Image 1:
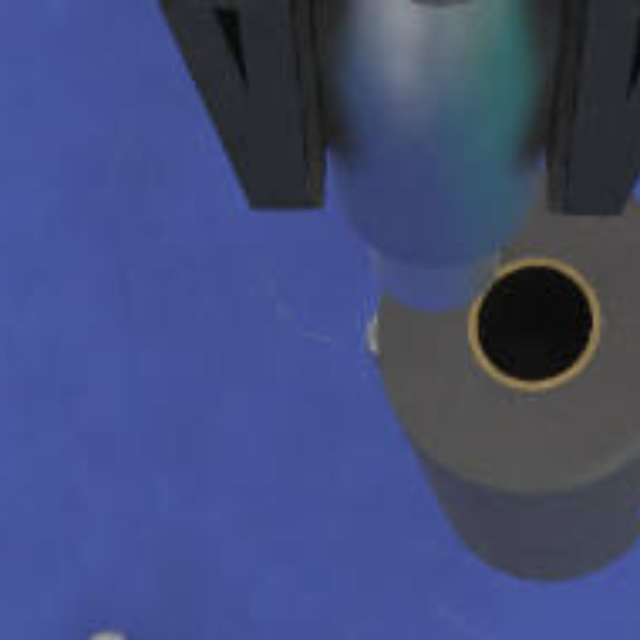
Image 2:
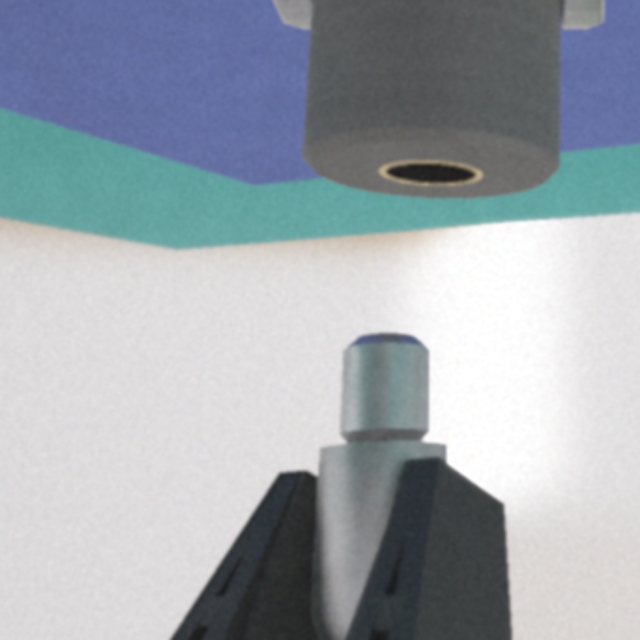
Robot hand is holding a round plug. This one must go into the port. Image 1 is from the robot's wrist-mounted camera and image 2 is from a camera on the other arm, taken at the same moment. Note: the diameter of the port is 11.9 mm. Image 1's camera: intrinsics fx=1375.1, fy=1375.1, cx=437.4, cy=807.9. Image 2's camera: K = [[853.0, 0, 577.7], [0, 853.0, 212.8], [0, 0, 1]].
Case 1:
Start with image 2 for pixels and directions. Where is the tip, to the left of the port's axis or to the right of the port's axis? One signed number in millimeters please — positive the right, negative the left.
-5
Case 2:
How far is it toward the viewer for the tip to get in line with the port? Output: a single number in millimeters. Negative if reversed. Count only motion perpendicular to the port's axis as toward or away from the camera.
6
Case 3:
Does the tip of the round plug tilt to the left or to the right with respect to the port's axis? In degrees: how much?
Left, 1°
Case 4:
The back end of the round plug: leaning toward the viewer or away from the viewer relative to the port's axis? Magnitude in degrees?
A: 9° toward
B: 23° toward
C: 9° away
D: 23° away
A
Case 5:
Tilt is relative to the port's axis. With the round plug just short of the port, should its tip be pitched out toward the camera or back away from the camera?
Out toward the camera
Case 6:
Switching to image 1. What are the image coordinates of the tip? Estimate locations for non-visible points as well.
(435, 258)
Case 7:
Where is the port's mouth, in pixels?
(534, 323)
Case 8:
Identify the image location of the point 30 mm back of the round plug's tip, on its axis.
(438, 33)
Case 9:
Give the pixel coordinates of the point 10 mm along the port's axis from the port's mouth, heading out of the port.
(530, 287)
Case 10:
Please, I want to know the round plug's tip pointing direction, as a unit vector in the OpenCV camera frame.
[-0.01, 0.10, 1.00]
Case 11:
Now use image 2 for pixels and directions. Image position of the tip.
(387, 338)
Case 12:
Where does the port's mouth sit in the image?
(431, 173)
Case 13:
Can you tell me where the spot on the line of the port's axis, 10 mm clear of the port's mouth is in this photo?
(428, 248)
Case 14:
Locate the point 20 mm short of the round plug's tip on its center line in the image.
(383, 496)
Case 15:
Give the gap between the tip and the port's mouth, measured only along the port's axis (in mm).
21 mm
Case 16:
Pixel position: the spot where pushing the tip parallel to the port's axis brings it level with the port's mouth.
(394, 182)
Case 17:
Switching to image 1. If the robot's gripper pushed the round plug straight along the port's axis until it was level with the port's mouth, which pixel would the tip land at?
(457, 340)
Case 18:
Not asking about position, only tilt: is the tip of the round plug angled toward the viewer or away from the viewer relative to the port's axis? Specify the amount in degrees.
Toward, 4°
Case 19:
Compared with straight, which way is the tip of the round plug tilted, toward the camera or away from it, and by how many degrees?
Toward the camera, 4°
